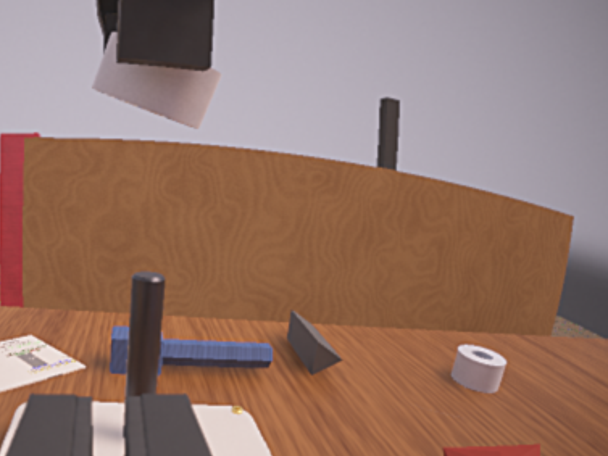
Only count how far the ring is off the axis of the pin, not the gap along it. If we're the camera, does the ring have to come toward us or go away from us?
toward us
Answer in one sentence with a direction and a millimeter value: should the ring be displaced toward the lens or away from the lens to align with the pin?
It should be displaced 8 mm toward the lens.
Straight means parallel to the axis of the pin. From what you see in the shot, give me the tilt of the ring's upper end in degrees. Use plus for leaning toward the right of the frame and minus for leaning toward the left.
19°
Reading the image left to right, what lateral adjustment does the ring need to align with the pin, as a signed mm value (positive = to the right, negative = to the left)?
+3 mm
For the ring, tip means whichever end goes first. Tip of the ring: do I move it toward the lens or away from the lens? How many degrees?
Toward the lens, 11°
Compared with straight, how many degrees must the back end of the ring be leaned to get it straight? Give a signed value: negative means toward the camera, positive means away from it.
+11°
